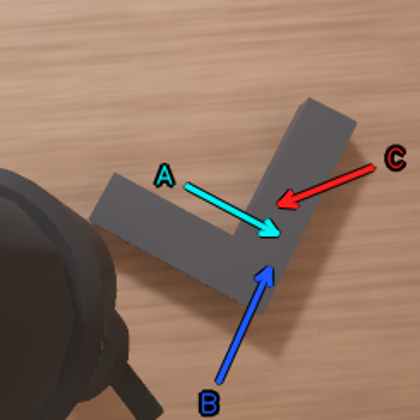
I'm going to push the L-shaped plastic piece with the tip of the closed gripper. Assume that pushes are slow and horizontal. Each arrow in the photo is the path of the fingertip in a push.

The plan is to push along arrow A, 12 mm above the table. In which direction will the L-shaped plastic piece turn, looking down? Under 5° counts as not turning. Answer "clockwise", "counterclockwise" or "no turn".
no turn
